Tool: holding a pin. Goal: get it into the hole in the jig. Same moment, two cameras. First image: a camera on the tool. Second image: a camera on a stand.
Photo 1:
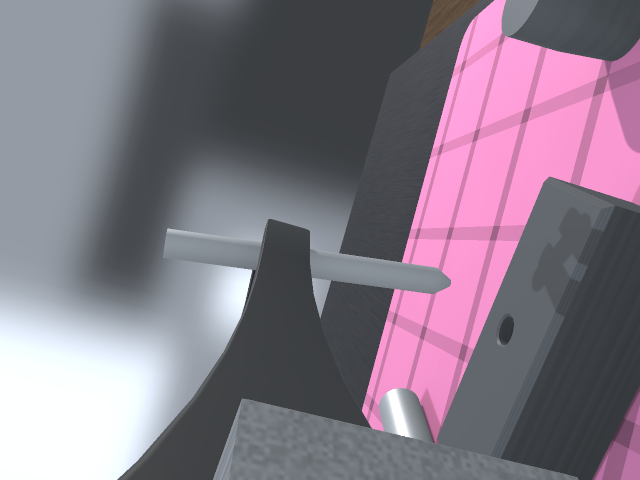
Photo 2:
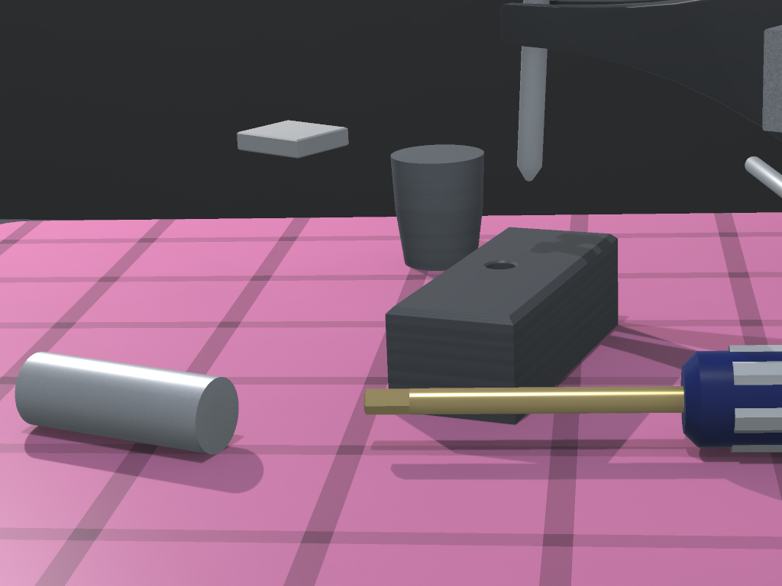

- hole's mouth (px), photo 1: [504, 330]
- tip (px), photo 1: [449, 282]
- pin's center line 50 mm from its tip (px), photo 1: [235, 252]
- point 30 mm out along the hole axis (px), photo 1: [392, 299]
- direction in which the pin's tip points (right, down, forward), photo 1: [0.97, 0.14, 0.21]
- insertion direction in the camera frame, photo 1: [0.95, 0.27, 0.15]
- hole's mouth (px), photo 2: [500, 264]
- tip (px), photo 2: [528, 179]
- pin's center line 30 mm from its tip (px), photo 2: [533, 63]
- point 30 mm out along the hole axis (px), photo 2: [497, 146]
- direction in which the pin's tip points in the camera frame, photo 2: [-0.01, 0.92, 0.40]
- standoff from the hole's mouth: 1.99 cm
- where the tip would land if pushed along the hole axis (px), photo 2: [530, 256]
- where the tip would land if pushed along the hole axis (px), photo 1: [526, 304]
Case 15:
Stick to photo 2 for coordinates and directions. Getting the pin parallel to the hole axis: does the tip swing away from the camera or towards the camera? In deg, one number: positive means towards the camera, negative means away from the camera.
7
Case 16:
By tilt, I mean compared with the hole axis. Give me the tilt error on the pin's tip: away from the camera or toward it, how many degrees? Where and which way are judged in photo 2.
Away from the camera, 7°
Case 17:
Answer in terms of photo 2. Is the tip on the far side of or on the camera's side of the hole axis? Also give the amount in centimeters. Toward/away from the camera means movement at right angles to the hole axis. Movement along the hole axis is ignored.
far side, 0.71 cm
